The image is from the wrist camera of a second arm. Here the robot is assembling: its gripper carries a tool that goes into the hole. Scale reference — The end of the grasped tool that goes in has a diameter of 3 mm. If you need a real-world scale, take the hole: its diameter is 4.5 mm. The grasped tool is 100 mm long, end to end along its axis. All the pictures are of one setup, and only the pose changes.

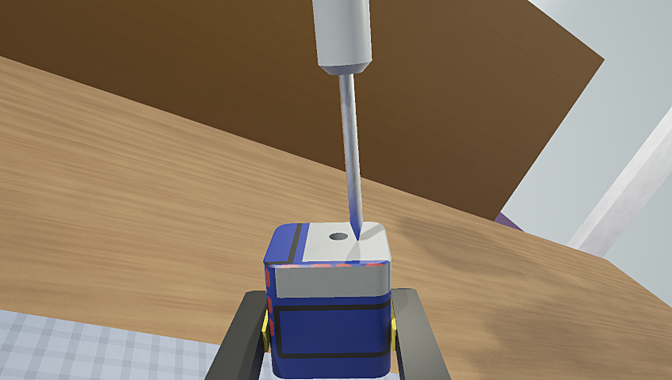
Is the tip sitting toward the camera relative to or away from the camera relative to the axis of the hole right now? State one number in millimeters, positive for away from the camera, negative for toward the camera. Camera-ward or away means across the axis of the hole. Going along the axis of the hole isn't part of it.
-2.8
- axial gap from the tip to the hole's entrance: 0.2 mm

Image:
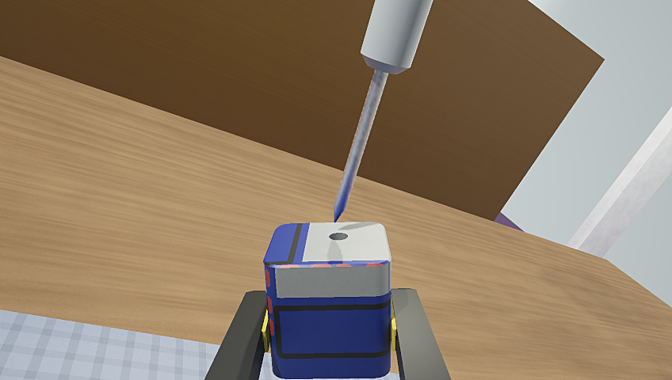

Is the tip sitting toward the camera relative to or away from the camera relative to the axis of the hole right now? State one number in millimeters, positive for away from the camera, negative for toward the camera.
3.1
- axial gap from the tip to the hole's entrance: 2.4 mm

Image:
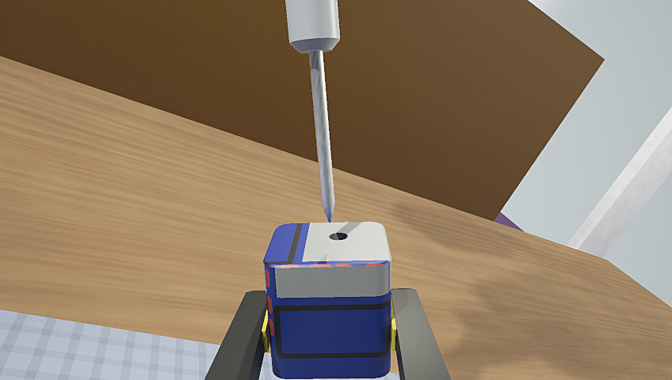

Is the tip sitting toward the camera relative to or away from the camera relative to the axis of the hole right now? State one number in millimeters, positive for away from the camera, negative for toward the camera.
-2.4
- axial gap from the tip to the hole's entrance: 4.5 mm

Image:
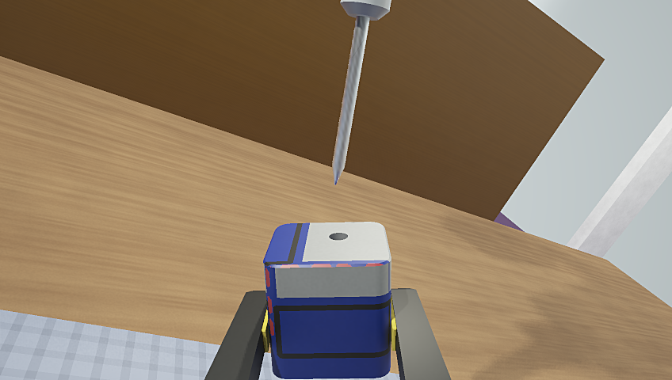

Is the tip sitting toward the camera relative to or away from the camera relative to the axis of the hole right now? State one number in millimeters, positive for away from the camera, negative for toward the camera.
3.3
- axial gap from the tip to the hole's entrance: 11.8 mm

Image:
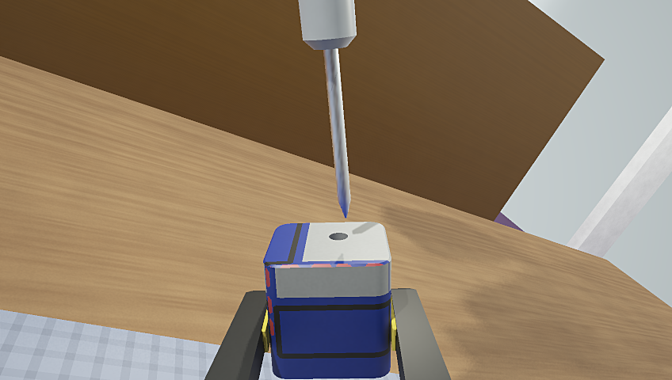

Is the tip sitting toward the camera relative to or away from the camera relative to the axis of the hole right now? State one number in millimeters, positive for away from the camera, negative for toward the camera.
-1.0
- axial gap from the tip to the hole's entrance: 5.1 mm

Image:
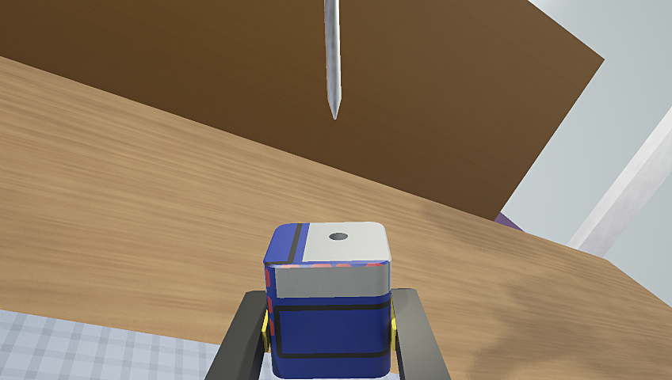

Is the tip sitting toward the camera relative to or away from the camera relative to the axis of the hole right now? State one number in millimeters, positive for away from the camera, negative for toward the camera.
0.0
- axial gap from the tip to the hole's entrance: 27.6 mm

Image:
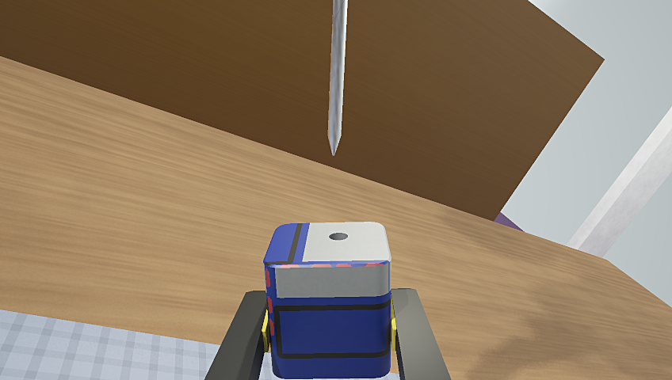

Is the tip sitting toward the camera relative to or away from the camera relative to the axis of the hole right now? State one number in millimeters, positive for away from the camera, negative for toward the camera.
1.3
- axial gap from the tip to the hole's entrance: 19.3 mm

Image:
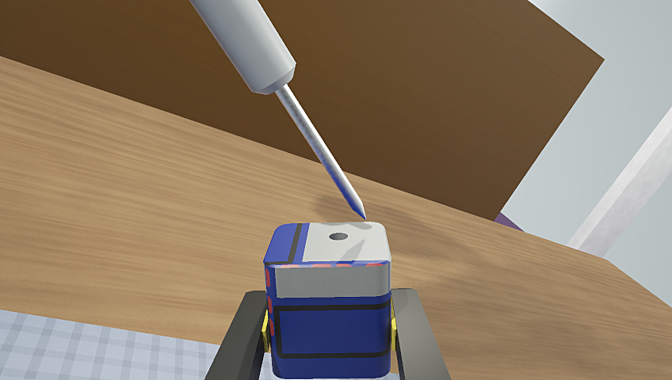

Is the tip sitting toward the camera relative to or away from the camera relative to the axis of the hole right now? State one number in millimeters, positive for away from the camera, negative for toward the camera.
3.1
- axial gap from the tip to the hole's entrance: 3.1 mm
